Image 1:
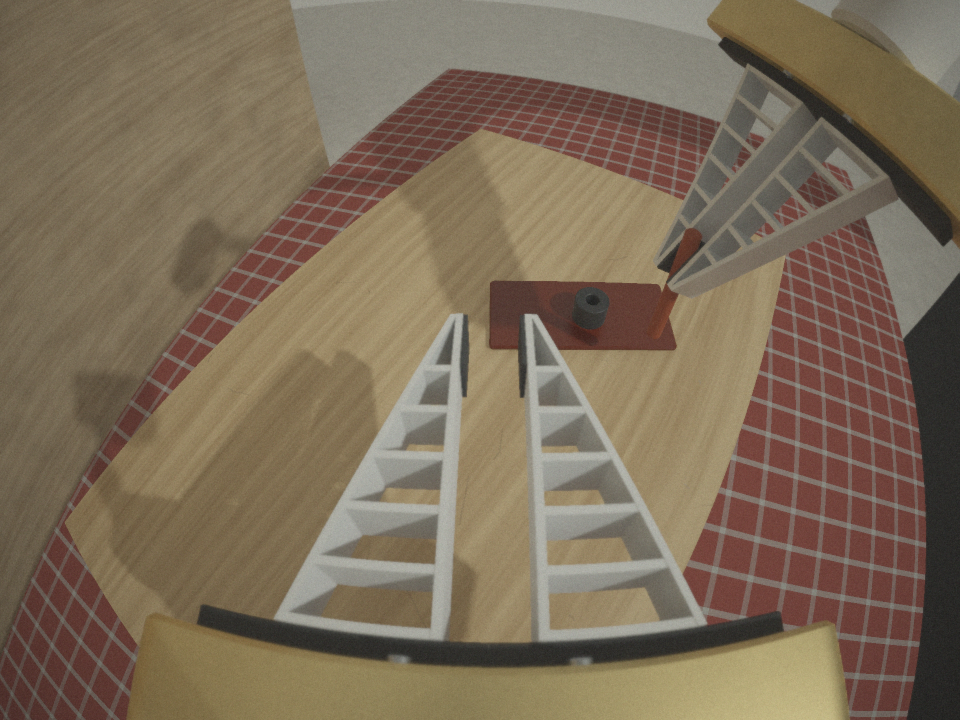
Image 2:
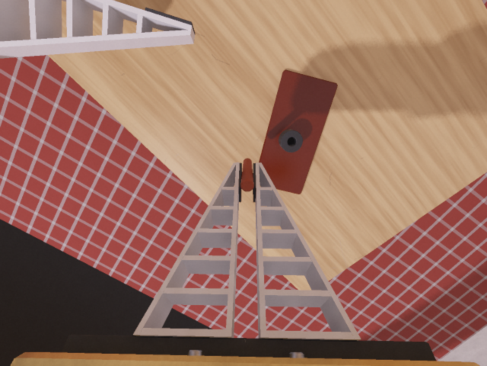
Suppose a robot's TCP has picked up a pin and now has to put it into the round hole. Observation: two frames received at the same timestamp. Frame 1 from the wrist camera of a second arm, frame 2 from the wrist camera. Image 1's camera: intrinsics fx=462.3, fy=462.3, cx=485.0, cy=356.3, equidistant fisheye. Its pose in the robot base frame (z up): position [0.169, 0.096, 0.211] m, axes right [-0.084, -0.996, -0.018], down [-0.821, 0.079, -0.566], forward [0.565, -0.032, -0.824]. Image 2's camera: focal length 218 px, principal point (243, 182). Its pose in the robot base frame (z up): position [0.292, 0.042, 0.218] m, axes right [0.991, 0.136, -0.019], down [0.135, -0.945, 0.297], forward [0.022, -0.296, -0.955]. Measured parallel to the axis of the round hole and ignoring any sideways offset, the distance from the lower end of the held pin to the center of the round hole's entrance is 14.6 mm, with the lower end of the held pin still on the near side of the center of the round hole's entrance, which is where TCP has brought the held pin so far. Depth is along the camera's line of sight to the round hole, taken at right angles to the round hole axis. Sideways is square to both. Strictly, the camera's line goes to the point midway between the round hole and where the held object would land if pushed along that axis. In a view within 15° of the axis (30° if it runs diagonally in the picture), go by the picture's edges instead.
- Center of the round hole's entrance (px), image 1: (592, 299)
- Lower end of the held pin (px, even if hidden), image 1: (653, 333)
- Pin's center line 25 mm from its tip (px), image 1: (667, 301)
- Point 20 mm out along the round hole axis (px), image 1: (598, 274)
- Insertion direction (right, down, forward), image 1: [0.02, 0.57, 0.82]
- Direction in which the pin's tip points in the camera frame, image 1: [0.02, 0.57, 0.82]
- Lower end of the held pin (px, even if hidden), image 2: (247, 162)
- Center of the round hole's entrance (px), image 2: (291, 141)
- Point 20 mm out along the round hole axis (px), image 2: (296, 144)
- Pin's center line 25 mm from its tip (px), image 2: (247, 168)
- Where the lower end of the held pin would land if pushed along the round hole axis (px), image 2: (247, 158)
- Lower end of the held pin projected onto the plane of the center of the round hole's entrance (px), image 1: (645, 350)

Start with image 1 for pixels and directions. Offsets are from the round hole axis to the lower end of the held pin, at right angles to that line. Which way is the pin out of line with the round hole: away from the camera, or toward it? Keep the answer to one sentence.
It is out of line toward the camera.

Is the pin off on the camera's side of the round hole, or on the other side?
the camera's side

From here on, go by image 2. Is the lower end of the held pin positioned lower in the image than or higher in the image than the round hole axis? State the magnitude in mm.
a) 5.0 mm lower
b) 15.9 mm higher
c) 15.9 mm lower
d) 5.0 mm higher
c

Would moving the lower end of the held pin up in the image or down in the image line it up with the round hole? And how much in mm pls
15.9 mm up
